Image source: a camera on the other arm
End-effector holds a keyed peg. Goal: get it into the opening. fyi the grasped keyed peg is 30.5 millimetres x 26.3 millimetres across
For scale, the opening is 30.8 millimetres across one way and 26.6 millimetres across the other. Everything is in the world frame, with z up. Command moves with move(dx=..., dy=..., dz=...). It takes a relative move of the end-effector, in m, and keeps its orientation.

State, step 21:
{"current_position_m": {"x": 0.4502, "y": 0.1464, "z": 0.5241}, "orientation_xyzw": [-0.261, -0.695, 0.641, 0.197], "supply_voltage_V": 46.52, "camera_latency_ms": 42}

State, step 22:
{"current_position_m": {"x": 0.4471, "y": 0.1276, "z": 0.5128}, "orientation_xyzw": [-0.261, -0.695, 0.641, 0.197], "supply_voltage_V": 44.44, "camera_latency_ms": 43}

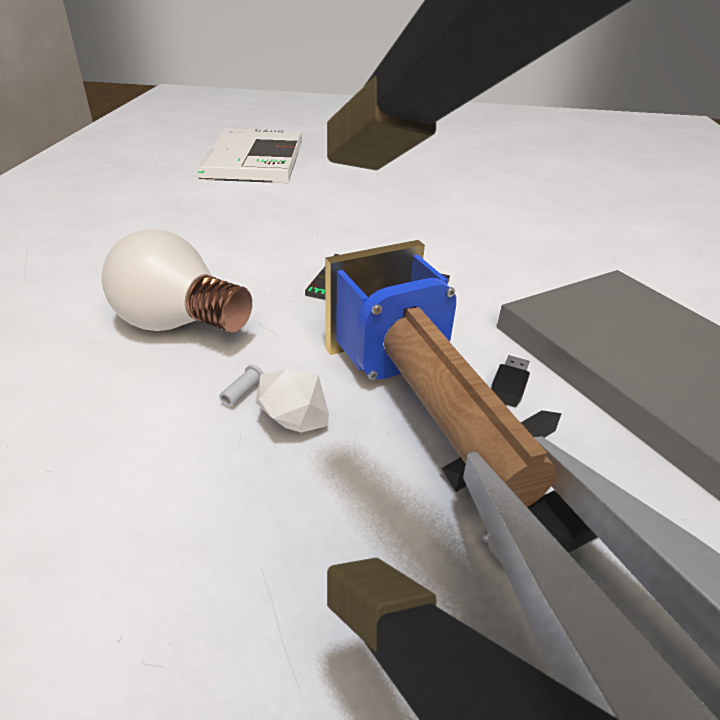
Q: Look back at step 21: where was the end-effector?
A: {"x": 0.4502, "y": 0.1464, "z": 0.5241}

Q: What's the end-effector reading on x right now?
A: 0.4471
